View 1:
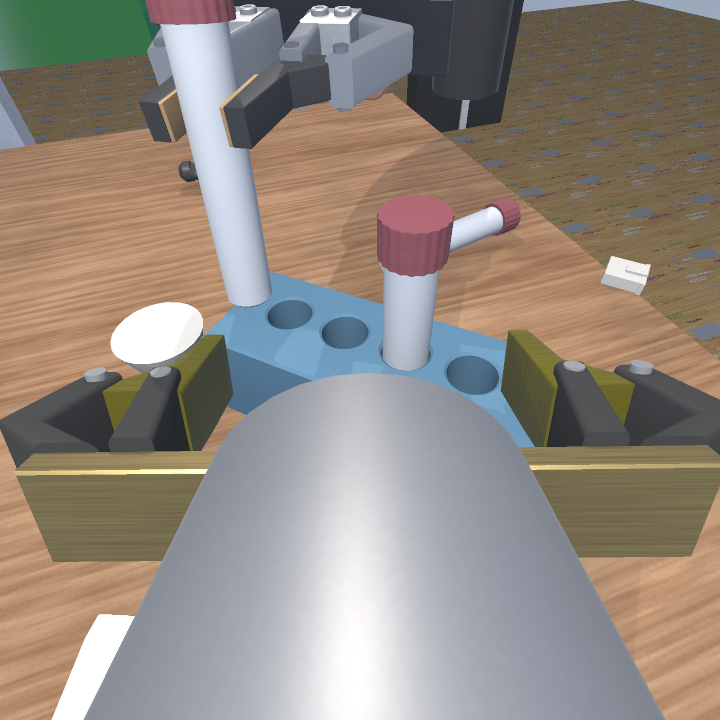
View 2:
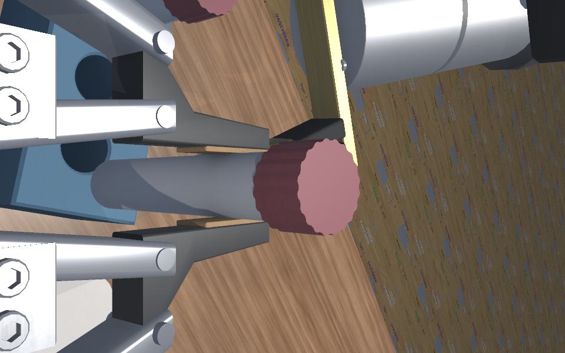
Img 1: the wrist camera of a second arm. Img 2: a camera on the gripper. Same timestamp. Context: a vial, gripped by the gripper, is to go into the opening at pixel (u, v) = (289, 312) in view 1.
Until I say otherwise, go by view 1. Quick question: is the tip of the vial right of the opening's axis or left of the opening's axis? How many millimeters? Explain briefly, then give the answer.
Tip at [250, 295], opening at [289, 312]
Gap along the axis ≈ 9.2 mm
Pushed straight in, it lands at [255, 314]
Its miss has a component of 33.8 px left
Scale that way ≈ 2.64 px/mm
Offset = 33.8 / 2.64 = 12.8 mm
Answer: left, 12.8 mm
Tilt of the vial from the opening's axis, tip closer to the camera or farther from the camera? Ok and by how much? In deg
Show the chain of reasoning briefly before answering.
If it were straight, the vial would be seen about 53° from end-on
It's seen about 57° from end-on
Its back end leans 57 - 53 = 4° farther from the camera, so its tip points closer to the camera
Answer: closer, 4 deg
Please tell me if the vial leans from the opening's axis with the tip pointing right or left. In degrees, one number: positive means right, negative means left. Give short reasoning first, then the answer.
Tip at [250, 295]
50 mm back along its center line: [221, 153]
If it were straight, that would be at [213, 158]
The difference has a component of 8.2 px right
At about 3.55 px/mm, that's 8.2 / 3.55 = 2.3 mm
Its back end leans asin(2.3 / 50) = 3° that way, so its tip points left
Answer: -3
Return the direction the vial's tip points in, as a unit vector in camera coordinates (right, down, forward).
[0.00, 0.74, 0.68]
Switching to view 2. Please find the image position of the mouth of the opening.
[86, 147]
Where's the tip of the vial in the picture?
[112, 184]
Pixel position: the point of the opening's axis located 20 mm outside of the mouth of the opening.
[120, 144]
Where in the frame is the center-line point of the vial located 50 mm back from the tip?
[203, 185]
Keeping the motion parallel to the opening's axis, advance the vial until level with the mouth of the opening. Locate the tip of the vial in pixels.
[97, 184]
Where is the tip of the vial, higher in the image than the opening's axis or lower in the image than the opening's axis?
lower
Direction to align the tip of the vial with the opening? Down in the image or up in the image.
up
